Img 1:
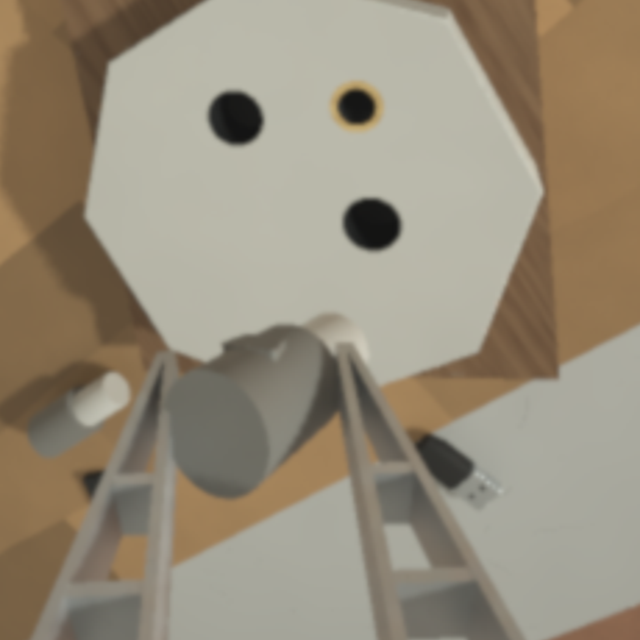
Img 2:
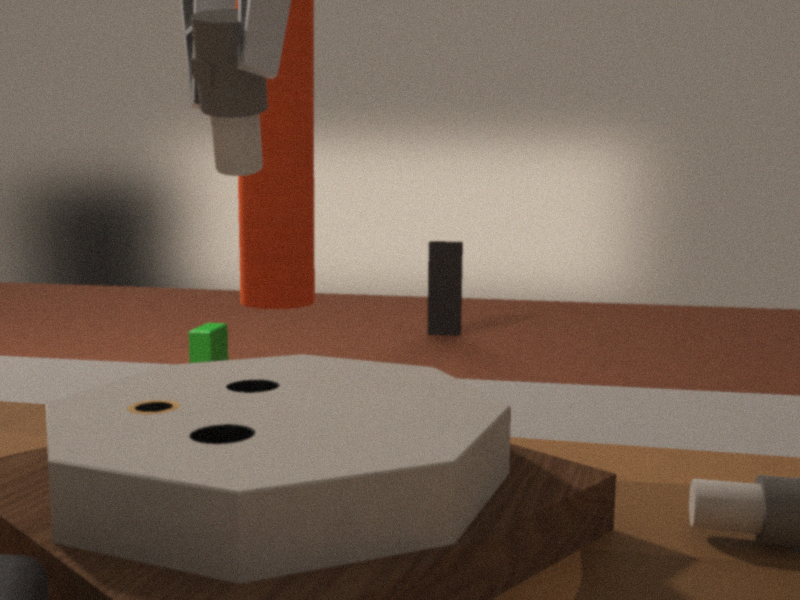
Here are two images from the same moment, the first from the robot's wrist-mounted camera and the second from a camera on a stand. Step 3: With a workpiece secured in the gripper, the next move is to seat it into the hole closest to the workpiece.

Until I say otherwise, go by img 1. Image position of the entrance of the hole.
[371, 224]
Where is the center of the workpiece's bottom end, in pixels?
[336, 346]
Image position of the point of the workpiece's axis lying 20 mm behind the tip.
[287, 381]
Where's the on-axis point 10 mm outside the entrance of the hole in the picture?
[367, 239]
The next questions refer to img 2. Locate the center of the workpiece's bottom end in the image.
[239, 168]
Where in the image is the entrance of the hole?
[253, 385]
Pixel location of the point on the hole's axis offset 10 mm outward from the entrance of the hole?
[252, 354]
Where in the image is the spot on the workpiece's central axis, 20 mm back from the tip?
[233, 101]
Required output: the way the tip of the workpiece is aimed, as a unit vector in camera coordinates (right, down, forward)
[-0.01, 0.87, 0.49]
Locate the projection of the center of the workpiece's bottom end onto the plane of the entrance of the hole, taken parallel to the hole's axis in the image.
[243, 387]
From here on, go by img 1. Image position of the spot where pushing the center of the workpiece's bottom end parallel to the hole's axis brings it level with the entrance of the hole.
[372, 214]
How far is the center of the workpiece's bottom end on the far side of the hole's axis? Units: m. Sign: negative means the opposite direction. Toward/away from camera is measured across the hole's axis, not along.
-0.0031
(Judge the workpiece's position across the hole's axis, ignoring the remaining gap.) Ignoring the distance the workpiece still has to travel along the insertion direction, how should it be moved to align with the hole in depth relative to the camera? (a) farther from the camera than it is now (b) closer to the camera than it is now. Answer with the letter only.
a
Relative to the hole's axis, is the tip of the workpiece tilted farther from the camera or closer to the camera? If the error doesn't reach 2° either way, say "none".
Farther
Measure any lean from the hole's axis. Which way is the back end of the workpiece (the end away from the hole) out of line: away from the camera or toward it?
Toward it
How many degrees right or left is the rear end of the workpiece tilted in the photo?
18° left.
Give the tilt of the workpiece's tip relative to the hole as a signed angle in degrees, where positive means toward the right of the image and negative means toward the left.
+18°
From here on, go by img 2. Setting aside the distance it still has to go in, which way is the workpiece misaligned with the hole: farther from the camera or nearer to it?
Nearer
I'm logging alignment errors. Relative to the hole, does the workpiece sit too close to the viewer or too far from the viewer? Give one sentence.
It sits too close to the viewer.
